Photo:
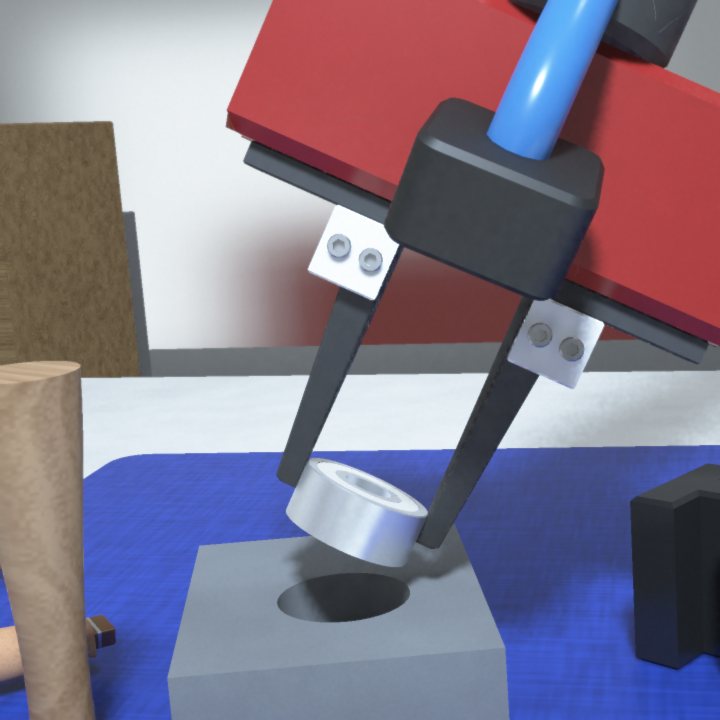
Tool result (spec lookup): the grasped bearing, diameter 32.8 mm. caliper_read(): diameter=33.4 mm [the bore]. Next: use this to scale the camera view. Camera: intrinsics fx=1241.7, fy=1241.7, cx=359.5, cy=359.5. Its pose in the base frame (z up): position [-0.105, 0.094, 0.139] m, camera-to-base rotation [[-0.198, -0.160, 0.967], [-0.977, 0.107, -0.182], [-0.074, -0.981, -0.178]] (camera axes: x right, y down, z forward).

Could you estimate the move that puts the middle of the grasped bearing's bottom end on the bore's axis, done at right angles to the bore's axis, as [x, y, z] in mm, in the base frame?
[-1.6, 2.1, 0.0]

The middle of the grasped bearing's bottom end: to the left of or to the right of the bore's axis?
Right

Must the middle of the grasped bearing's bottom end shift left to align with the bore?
Yes

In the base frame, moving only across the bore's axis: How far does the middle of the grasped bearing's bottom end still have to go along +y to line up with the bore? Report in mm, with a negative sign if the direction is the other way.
2.1

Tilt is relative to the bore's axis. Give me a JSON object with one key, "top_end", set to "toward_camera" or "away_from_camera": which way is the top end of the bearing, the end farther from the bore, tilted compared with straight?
{"top_end": "away_from_camera"}

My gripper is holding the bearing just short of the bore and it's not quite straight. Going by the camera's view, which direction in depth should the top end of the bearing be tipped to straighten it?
Toward the camera

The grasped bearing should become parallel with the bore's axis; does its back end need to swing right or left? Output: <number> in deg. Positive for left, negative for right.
28

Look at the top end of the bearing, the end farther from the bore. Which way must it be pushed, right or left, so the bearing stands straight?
Left

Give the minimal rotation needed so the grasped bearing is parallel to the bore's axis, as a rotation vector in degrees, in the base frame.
[-28, 2, 0]

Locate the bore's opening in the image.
(343, 596)

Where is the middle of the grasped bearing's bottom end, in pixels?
(346, 535)

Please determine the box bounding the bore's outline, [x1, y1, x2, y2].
[277, 573, 410, 622]

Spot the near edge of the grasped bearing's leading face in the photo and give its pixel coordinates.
(349, 554)

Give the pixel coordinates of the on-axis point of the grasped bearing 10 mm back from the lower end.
(362, 499)

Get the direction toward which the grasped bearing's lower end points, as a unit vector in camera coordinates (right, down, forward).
[-0.40, 0.91, 0.10]

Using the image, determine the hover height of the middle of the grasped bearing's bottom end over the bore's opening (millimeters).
15.1 mm

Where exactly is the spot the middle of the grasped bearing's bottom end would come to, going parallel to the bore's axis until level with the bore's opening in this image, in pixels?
(350, 592)

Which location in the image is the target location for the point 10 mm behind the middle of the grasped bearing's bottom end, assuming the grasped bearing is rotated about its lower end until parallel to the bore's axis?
(343, 497)
